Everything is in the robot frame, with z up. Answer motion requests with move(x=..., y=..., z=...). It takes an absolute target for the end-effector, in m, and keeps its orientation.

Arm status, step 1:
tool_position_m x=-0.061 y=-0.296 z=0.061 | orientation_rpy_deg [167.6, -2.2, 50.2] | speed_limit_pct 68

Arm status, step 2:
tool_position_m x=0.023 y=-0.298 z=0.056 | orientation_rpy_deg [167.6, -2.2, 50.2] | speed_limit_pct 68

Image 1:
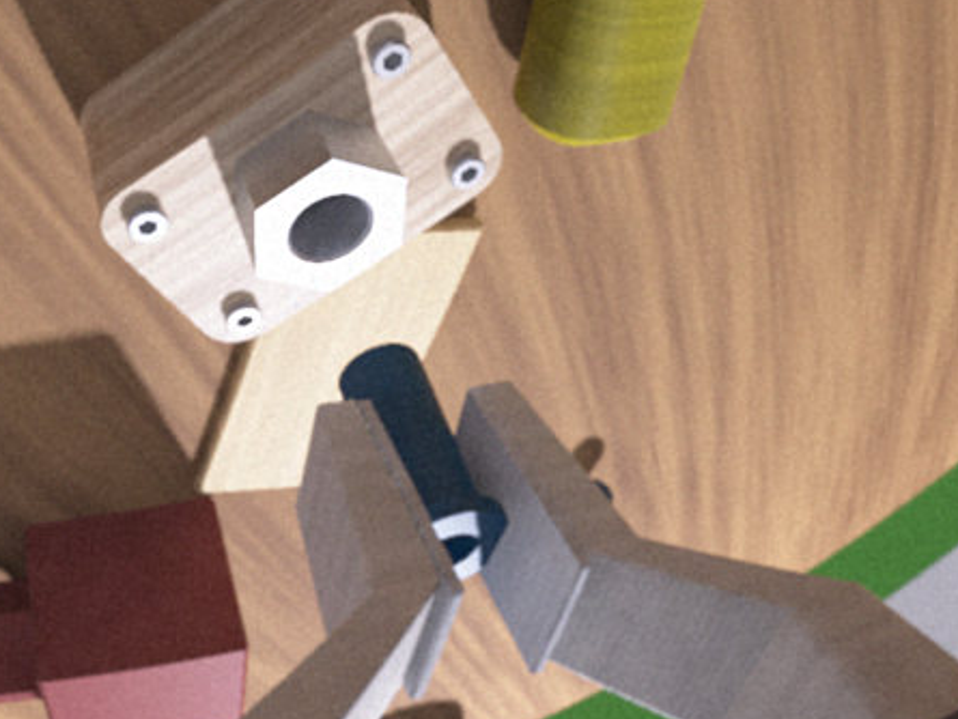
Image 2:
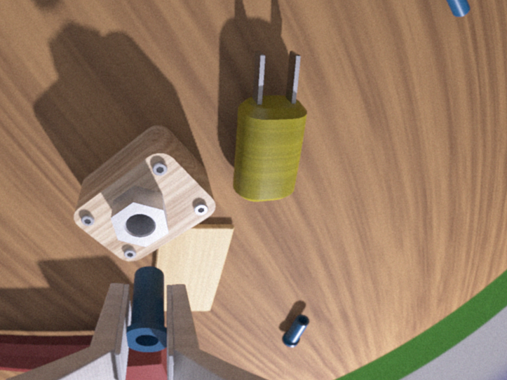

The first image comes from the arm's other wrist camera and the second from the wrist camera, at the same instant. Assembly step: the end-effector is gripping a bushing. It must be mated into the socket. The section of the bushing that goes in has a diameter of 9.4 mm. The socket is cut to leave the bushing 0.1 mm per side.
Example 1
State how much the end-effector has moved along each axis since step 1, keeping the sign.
x=0.084 y=-0.002 z=-0.005
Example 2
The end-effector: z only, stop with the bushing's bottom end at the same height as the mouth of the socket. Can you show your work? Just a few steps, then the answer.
Now at x=0.023 y=-0.298 z=0.056
Move by x=0.000 y=0.000 z=-0.015
x: 0.023 + 0.000 = 0.023
y: -0.298 + 0.000 = -0.298
z: 0.056 - 0.015 = 0.041
=> move(x=0.023, y=-0.298, z=0.041)
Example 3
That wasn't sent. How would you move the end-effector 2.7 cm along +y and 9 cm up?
move(x=0.023, y=-0.271, z=0.146)
